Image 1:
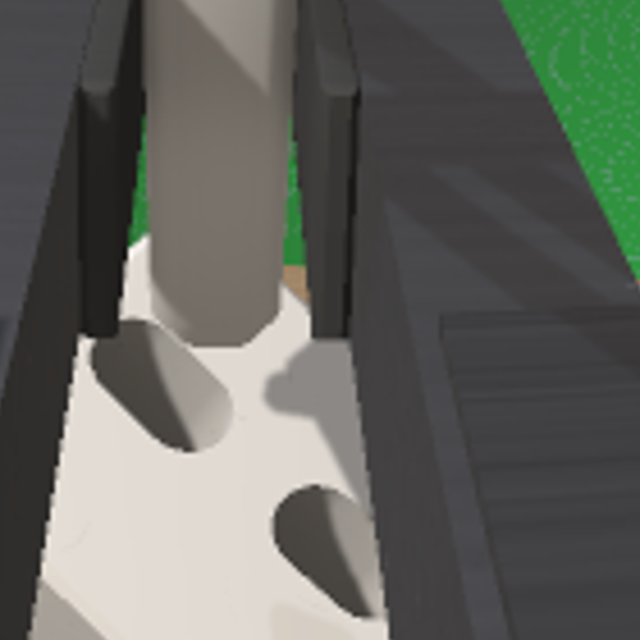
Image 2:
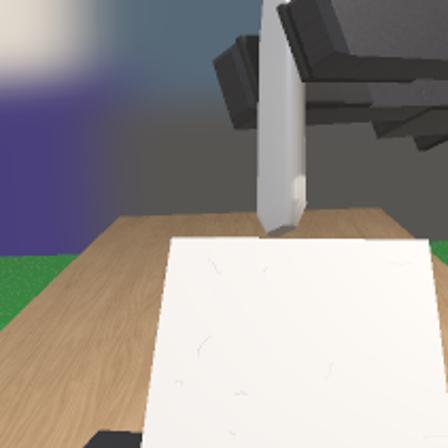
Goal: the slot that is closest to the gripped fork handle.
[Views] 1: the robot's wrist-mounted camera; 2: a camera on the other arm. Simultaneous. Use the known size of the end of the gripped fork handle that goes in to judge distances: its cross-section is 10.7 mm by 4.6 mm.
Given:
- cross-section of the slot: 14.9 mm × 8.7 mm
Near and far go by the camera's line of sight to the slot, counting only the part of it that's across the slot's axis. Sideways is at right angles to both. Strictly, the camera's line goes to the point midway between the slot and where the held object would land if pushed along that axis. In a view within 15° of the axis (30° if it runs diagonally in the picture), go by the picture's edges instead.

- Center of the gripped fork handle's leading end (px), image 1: [214, 334]
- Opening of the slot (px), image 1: [161, 384]
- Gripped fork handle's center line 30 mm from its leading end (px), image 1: [218, 90]
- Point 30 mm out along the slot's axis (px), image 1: [253, 251]
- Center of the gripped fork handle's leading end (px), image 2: [281, 230]
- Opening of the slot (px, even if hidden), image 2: [287, 284]
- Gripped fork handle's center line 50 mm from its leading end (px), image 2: [281, 1]
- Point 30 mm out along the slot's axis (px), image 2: [290, 157]
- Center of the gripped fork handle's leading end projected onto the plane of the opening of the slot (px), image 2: [279, 287]
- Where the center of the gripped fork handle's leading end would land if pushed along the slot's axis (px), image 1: [179, 383]
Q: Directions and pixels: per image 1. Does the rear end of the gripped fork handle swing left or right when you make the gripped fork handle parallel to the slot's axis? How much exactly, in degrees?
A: Right, 19.2°
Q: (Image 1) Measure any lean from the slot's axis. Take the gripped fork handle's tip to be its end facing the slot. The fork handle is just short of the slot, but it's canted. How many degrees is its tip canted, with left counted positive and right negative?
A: -19.2°
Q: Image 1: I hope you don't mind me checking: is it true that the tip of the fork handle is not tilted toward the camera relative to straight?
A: No
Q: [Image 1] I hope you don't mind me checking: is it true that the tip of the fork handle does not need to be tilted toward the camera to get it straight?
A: Yes
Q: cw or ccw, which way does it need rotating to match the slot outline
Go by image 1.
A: cw
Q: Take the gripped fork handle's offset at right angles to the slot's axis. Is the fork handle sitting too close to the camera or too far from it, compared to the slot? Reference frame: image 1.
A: Too far
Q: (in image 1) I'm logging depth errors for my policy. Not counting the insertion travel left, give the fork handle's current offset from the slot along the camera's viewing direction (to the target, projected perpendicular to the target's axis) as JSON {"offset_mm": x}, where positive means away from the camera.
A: {"offset_mm": 1.1}
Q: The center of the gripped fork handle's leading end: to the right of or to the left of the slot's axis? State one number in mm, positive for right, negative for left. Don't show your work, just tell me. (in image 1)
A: 1.2
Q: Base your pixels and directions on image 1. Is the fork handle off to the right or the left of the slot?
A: It's off to the right.
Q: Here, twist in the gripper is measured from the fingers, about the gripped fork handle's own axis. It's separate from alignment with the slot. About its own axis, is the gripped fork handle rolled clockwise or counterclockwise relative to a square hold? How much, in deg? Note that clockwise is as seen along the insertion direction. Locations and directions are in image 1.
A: 0.0°
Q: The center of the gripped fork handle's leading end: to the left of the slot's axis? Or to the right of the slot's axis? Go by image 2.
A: Left
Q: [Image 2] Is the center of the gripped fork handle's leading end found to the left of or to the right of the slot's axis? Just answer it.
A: Left
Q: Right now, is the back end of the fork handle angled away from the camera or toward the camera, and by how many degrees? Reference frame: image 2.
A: Toward the camera, 19.9 degrees
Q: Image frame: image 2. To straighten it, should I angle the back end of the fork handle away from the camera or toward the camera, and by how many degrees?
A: Away from the camera, 19.9 degrees
